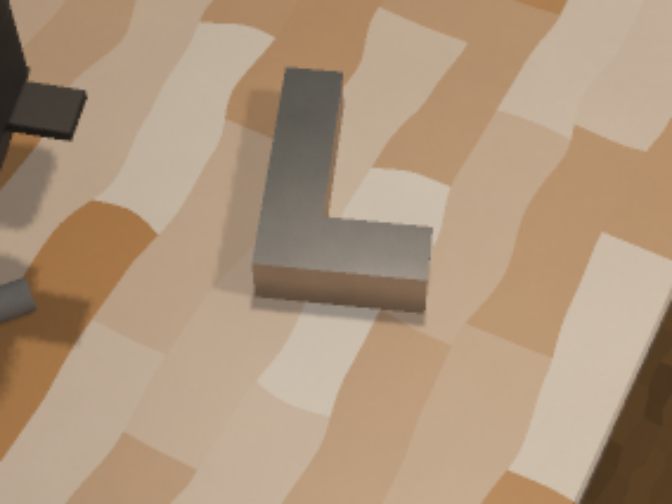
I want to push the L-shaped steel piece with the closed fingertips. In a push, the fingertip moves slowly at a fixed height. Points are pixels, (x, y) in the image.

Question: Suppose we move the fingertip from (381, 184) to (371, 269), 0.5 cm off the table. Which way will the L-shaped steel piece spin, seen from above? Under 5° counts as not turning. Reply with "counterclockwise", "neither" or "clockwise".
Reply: clockwise
